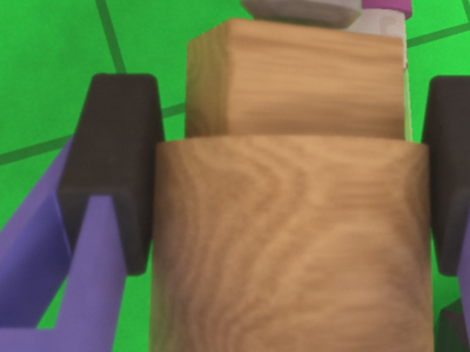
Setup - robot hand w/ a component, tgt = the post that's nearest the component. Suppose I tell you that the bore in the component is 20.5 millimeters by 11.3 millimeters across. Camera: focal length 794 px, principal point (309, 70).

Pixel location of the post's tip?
(301, 23)
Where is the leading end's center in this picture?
(294, 40)
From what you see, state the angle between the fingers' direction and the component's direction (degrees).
41
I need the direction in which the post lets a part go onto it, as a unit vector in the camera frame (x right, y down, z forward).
[0.00, -0.98, 0.18]
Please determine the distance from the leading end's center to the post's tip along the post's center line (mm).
2
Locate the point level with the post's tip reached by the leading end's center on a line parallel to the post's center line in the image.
(294, 27)
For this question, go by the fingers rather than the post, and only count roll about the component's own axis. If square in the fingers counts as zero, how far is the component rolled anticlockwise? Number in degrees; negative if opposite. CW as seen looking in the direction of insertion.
-26
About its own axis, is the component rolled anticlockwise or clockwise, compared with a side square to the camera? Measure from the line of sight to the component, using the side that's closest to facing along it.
clockwise
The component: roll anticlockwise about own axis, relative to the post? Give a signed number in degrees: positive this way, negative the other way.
-2
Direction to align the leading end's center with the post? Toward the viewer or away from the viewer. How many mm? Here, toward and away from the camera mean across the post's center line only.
3 mm toward
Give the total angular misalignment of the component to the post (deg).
0
